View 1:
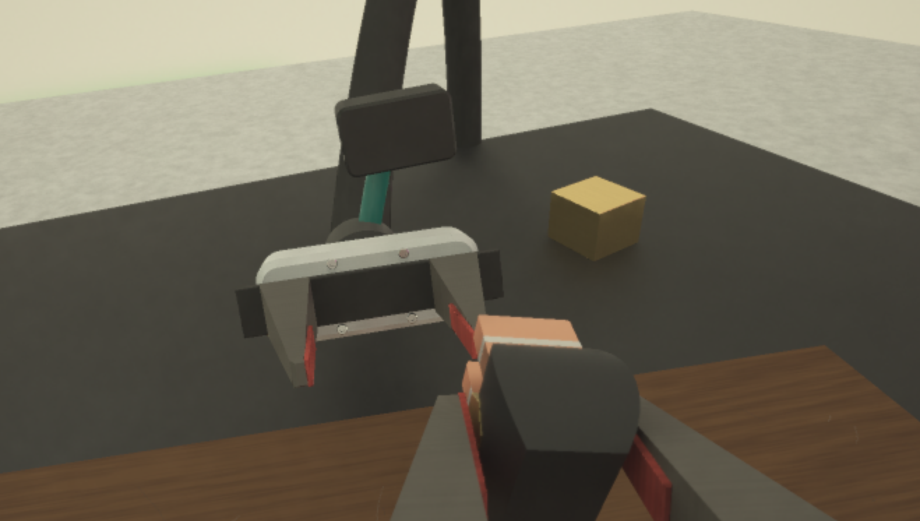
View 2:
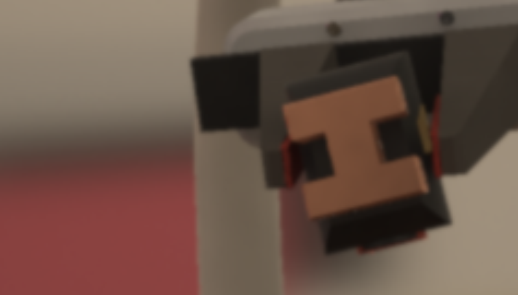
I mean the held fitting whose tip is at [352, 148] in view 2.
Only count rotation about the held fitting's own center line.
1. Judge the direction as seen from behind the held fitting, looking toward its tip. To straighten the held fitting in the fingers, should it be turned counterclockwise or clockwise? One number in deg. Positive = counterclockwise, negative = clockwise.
10
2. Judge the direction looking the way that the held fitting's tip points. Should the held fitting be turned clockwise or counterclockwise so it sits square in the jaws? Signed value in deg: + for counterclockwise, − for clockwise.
10
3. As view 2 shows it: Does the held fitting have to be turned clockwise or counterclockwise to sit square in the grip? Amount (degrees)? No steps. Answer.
clockwise, 10°
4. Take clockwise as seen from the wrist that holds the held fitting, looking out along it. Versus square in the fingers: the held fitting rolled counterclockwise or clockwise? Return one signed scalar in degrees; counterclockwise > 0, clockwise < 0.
-10
